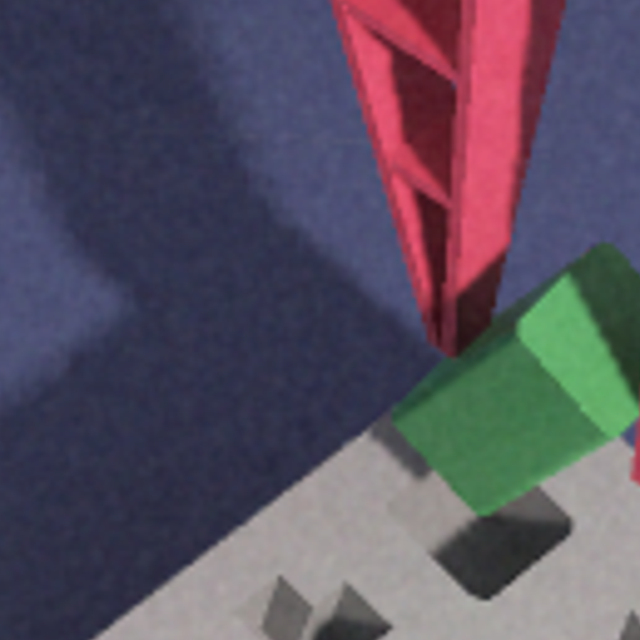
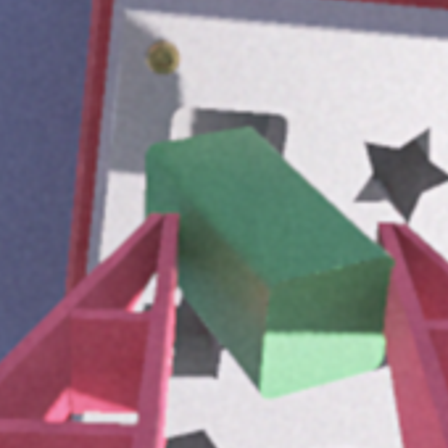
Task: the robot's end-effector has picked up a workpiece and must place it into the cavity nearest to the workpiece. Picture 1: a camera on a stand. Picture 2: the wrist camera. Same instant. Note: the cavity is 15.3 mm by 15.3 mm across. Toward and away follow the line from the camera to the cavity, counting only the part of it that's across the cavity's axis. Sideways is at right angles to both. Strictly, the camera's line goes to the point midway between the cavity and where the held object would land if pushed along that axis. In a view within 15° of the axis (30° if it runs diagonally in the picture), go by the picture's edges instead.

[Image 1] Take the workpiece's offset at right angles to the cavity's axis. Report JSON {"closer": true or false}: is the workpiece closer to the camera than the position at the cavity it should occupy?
{"closer": false}

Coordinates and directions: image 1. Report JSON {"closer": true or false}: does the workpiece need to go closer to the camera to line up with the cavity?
{"closer": true}

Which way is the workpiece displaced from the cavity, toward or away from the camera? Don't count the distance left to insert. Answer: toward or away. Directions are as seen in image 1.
away

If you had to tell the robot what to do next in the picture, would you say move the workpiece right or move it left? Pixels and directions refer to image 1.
I'd say move it right.

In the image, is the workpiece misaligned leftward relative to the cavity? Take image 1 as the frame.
Yes

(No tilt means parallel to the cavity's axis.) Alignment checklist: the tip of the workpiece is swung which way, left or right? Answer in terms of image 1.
left

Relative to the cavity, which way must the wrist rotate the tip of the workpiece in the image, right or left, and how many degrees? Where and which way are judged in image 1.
Right, 16 degrees

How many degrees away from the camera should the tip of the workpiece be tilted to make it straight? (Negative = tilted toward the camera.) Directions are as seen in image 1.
-10°

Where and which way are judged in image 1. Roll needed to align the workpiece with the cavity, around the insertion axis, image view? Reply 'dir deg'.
cw 6

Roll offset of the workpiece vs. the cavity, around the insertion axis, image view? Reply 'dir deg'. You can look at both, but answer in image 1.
ccw 6

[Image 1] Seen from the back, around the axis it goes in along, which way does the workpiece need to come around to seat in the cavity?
Clockwise
